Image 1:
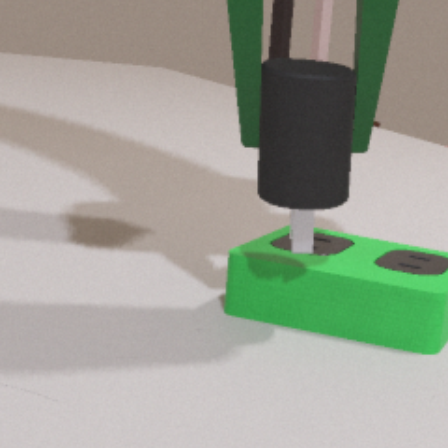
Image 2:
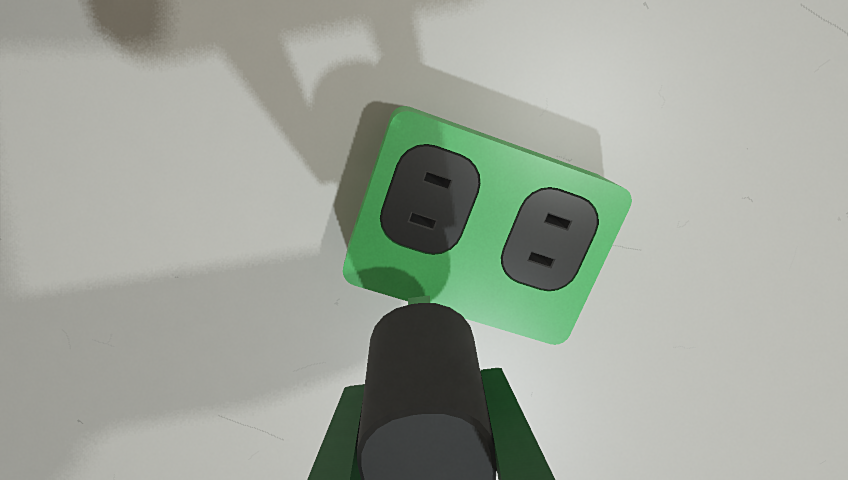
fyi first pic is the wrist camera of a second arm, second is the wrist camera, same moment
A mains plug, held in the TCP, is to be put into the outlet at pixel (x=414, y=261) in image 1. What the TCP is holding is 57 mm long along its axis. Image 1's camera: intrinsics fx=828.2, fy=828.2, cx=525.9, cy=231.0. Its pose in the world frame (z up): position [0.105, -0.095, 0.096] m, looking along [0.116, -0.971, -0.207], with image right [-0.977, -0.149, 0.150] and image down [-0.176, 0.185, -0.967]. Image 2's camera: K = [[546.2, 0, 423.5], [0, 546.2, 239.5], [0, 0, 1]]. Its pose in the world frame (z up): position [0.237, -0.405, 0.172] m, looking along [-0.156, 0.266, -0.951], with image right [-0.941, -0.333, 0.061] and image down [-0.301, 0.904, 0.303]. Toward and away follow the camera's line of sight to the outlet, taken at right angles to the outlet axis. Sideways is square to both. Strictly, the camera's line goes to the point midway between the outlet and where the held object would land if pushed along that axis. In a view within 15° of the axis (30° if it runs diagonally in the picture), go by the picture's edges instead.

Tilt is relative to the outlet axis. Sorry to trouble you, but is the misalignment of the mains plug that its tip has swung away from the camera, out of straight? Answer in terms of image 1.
Yes

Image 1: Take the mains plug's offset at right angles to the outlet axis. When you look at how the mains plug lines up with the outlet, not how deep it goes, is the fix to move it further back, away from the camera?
Yes

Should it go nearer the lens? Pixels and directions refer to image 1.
No

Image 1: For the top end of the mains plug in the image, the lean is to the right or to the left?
left

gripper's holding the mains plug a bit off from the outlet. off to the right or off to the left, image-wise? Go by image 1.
to the left

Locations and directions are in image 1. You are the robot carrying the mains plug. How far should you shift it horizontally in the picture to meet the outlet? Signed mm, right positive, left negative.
+38.2 mm

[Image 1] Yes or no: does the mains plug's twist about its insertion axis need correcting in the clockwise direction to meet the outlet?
Yes

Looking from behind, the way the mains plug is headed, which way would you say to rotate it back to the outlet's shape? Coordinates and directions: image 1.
Clockwise.
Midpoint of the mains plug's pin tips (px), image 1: (300, 246)
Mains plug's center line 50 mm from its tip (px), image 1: (308, 91)
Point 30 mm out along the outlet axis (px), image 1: (425, 179)
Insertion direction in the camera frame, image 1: [-0.15, 0.97, 0.21]
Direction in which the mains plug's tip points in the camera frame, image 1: [-0.13, 0.94, 0.32]
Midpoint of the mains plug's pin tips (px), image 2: (422, 316)
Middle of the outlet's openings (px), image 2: (549, 240)
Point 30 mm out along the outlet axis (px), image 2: (583, 277)
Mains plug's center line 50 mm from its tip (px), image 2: (426, 442)
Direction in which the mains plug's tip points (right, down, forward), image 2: [-0.02, -0.40, 0.91]
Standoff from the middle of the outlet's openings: 7.1 mm
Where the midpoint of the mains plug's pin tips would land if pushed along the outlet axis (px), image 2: (420, 306)
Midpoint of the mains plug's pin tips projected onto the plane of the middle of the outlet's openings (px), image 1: (298, 267)

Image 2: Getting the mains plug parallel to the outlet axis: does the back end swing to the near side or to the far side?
Near side

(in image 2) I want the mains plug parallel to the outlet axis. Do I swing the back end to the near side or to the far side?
Near side
